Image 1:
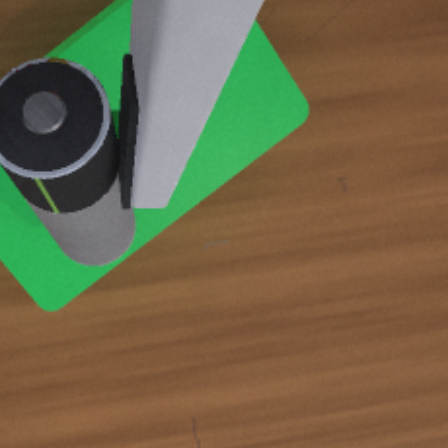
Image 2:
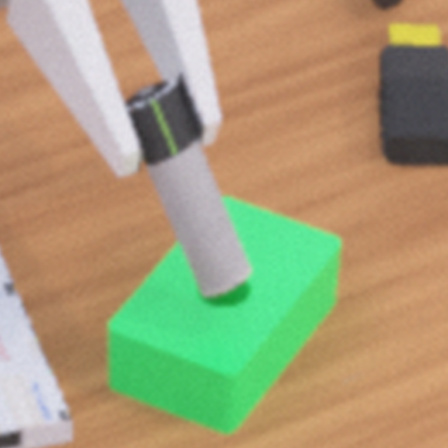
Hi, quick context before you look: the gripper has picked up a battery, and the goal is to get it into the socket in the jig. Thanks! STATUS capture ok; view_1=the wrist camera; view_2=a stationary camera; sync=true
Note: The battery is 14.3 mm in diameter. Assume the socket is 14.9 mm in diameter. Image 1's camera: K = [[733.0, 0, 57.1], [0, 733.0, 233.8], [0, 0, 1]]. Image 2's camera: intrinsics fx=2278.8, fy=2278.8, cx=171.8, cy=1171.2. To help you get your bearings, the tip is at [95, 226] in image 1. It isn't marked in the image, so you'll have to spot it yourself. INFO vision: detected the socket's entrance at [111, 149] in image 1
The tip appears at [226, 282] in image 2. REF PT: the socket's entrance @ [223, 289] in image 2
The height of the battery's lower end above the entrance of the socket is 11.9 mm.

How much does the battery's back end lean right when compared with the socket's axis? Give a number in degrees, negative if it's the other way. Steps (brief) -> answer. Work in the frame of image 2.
Tip at [226, 282]
50 mm back along its center line: [146, 93]
If it were straight, that would be at [236, 105]
The difference has a component of 91.2 px left
At about 4.1 px/mm, that's 91.2 / 4.1 = 22.2 mm
Its back end leans asin(22.2 / 50) = 26° that way, so its tip points right
=> -26
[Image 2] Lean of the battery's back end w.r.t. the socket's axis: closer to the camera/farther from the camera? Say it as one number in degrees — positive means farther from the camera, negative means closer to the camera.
19
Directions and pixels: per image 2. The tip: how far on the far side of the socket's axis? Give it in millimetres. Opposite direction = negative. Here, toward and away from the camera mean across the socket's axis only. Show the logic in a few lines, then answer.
Image 2: tip at [226, 282], socket at [223, 289]
Image 1: tip at [95, 226], socket at [111, 149]
Let g be the gap along the axis, d the offset away from image 2's camera, and s the offset to the right in image 2
s ≈ 0.8 mm
In image 2 it looks 1.6 mm out along the axis: 0.79 g + 0.61 d = 1.6
In image 1 it looks 12.6 mm across the axis (down is positive): -0.99 d - 0.14 s = 12.6
Solving: g = 11.9 mm, d = -12.8 mm
=> -12.8
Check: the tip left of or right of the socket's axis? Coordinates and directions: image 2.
Right
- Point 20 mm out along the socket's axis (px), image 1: [135, 166]
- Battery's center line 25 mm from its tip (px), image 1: [75, 183]
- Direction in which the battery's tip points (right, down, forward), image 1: [0.16, 0.23, 0.96]
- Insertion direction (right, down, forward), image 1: [-0.12, -0.25, 0.96]
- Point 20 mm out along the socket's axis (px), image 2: [226, 223]
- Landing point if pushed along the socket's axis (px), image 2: [224, 321]
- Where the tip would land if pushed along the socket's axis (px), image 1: [84, 211]
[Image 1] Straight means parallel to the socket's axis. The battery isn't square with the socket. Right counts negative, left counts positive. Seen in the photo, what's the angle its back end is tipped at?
15°
